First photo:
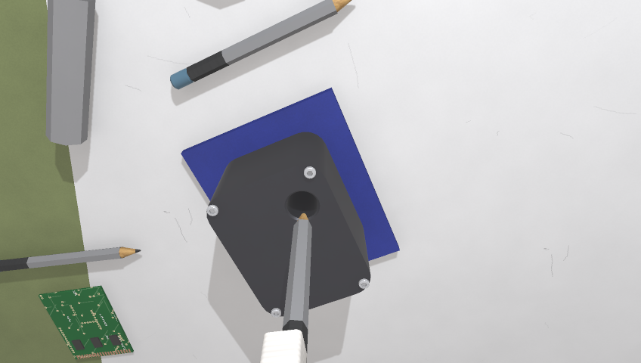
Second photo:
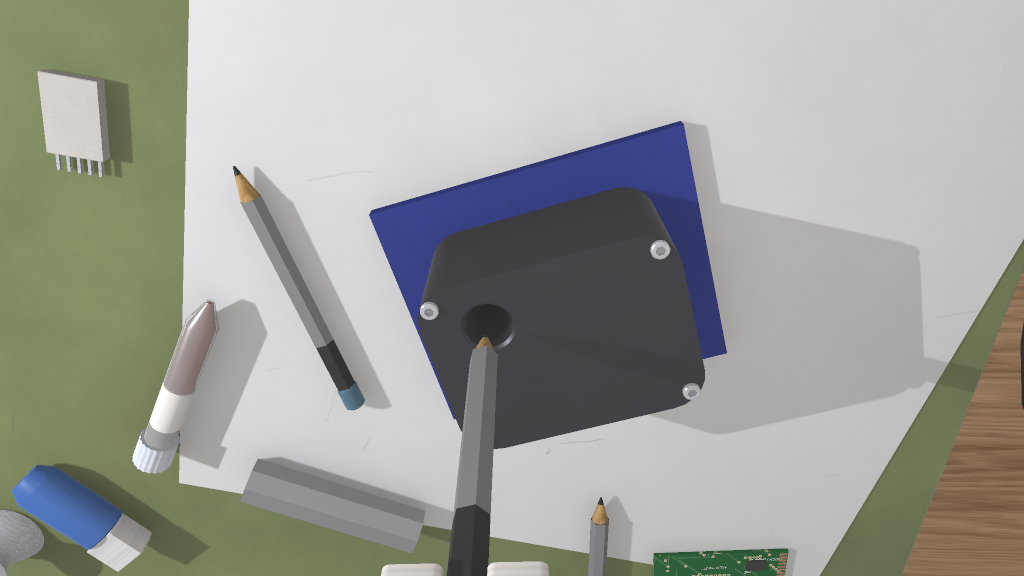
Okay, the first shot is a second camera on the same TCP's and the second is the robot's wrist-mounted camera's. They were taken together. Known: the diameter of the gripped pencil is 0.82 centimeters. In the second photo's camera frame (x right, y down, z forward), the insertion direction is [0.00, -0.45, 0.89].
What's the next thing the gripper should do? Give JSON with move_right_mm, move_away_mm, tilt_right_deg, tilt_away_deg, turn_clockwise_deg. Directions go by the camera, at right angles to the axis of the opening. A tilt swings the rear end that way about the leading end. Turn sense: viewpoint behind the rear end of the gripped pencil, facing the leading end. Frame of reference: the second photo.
{"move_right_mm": 0.6, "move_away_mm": 1.1, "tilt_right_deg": 0, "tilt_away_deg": 0, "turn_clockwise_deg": 0}
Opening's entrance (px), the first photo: (302, 206)
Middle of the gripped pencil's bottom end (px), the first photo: (303, 212)
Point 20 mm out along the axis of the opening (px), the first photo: (300, 228)
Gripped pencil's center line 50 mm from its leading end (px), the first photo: (298, 281)
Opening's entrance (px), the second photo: (488, 327)
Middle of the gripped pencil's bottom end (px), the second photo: (485, 335)
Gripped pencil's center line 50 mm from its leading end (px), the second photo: (477, 444)
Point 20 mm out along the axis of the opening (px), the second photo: (485, 362)
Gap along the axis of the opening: 6.9 mm
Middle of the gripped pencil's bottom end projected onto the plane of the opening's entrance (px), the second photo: (486, 323)
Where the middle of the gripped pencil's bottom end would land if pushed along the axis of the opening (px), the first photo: (304, 204)
